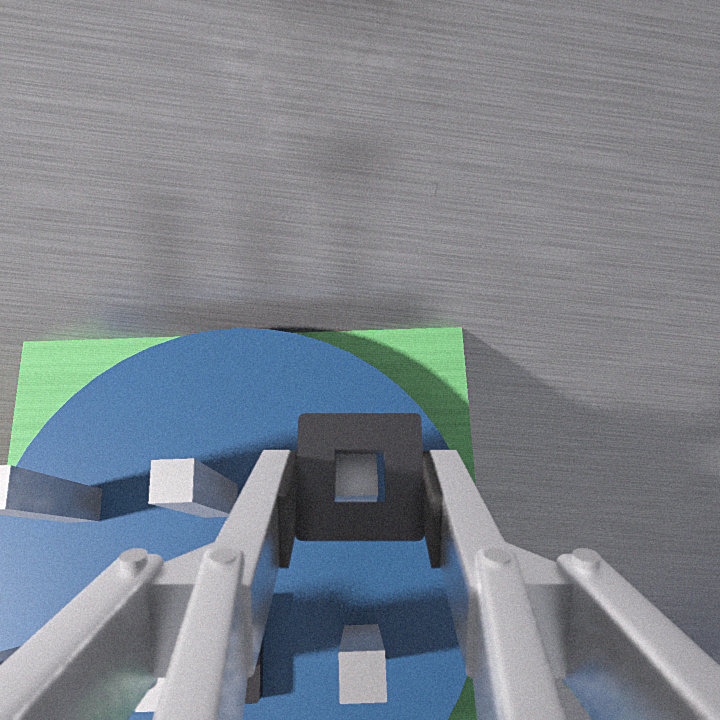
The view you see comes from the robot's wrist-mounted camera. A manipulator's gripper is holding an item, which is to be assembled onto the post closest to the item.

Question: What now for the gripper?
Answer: Twist the item 2.0° anticlockwise, as seen from its back end. Move the item 1 mm to the left and 2 mm toward the top of the picture. Then push it straight on.
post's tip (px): [355, 474]
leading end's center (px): [360, 478]
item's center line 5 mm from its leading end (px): [359, 476]
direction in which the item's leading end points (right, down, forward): [0.01, 0.29, 0.96]
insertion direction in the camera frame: [0.00, 0.30, 0.95]
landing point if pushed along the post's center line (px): [360, 480]
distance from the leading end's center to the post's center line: 2 mm
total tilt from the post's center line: 1.1°
